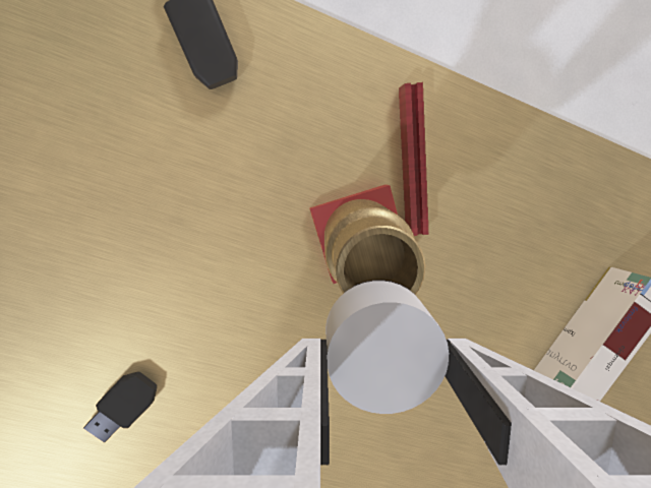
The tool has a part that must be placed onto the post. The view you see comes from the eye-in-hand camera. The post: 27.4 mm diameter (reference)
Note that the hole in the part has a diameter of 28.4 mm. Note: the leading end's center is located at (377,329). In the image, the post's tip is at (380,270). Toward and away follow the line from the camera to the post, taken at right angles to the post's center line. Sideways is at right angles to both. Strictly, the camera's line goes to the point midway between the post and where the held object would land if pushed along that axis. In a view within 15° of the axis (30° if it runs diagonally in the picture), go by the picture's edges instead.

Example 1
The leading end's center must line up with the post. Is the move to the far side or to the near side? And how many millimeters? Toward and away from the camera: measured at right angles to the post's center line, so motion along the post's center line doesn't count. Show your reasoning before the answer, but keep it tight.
Leading end at (377,329), post at (380,270)
Gap along the axis ≈ 1.5 mm
Pushed straight on, it lands at (376,327)
Its miss has a component of 51.4 px to the far side
Scale that way ≈ 3.06 px/mm
Offset = 51.4 / 3.06 = 16.8 mm
Answer: 16.8 mm to the near side
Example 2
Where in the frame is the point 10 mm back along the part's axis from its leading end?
(382,345)
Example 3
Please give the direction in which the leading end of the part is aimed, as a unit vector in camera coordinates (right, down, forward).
[-0.01, -0.20, 0.98]
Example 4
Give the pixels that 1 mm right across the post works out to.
3.3
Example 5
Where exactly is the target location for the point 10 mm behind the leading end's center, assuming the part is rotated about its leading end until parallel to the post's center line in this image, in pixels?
(382,345)
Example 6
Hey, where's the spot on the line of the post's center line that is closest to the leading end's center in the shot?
(381,271)
